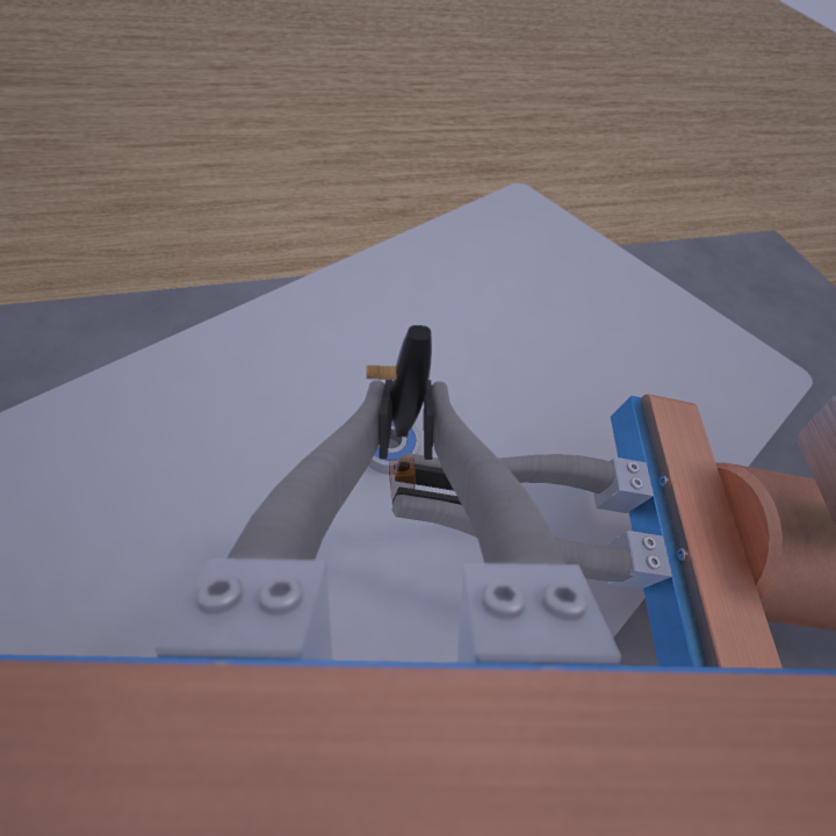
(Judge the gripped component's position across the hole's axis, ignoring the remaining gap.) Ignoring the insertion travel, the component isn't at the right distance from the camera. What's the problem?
It's too far from the camera.
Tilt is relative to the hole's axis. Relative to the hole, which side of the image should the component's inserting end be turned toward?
Right
